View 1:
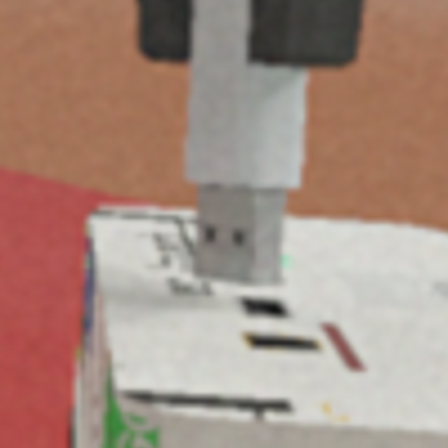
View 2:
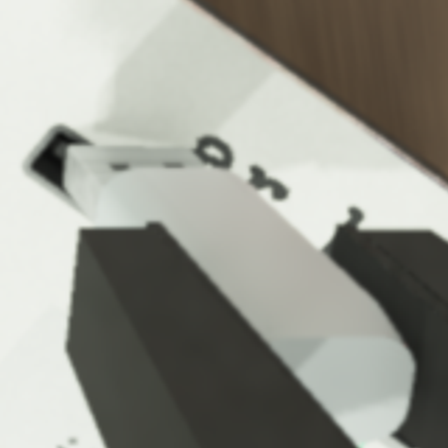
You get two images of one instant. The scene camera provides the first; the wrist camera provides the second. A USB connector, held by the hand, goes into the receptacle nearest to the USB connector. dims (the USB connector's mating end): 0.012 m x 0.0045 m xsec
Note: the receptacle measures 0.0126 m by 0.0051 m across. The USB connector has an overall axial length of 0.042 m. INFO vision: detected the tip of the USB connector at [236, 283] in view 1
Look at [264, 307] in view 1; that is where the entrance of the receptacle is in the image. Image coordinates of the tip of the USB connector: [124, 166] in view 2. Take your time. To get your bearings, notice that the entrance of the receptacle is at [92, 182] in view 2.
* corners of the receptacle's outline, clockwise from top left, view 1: [238, 296], [279, 299], [290, 318], [248, 316]
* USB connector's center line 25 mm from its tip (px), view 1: [247, 79]
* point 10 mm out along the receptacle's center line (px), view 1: [270, 226]
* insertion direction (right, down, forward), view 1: [-0.07, 0.99, 0.07]
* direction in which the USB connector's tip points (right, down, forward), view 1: [-0.06, 1.00, -0.03]
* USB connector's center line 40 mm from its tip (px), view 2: [312, 375]
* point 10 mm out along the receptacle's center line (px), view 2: [117, 219]
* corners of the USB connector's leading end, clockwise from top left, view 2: [67, 144], [186, 145], [181, 187], [62, 186]
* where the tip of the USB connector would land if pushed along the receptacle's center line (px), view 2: [117, 157]
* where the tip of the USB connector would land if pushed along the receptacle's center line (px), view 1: [234, 305]
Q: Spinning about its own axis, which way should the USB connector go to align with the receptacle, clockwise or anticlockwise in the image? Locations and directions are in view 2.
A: It should go clockwise.
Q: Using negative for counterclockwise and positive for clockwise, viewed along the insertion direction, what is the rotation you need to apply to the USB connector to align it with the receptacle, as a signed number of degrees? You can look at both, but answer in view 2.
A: +34°
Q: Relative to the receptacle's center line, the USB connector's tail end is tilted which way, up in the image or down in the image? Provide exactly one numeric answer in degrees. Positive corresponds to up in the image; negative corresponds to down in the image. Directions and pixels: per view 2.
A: -3
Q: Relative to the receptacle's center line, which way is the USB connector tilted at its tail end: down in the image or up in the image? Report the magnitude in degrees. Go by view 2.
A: down, 3°
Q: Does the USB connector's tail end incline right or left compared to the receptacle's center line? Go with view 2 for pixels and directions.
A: right
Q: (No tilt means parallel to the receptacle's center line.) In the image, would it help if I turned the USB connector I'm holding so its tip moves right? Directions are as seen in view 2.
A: Yes
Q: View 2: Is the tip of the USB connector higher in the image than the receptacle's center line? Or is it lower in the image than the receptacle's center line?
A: higher
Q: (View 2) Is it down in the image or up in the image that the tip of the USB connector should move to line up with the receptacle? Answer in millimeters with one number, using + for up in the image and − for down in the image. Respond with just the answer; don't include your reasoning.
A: -2.8
